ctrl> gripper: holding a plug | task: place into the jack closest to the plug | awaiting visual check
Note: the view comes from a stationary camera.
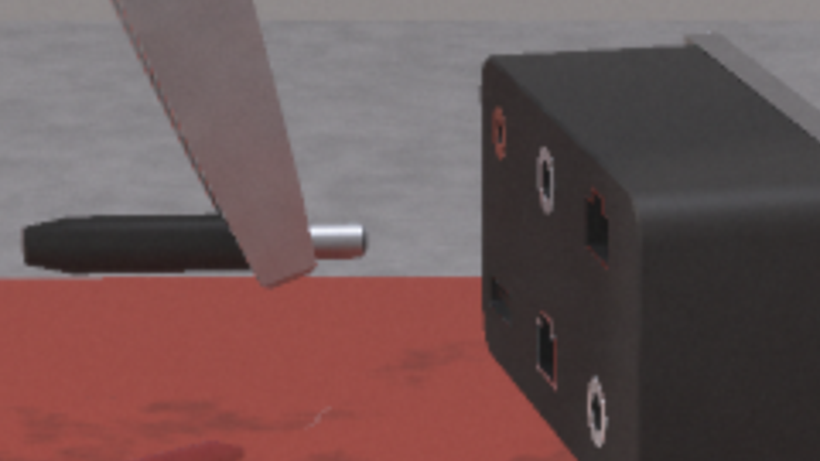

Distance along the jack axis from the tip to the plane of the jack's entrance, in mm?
29.1 mm
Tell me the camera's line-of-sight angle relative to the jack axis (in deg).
76°
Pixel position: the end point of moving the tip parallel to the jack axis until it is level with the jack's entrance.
(549, 228)
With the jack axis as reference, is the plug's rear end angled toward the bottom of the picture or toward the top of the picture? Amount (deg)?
up, 3°
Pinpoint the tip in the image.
(365, 240)
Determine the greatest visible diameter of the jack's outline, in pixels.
39 px
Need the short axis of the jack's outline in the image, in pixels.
9 px
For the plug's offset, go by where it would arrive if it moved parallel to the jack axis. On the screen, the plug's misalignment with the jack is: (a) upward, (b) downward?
(b) downward
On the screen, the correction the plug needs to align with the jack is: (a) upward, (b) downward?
(a) upward
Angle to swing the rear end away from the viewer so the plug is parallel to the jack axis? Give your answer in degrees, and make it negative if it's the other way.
-3
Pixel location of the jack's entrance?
(546, 180)
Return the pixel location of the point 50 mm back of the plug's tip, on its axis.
(34, 245)
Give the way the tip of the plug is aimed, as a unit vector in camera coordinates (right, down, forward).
[0.97, -0.03, 0.22]
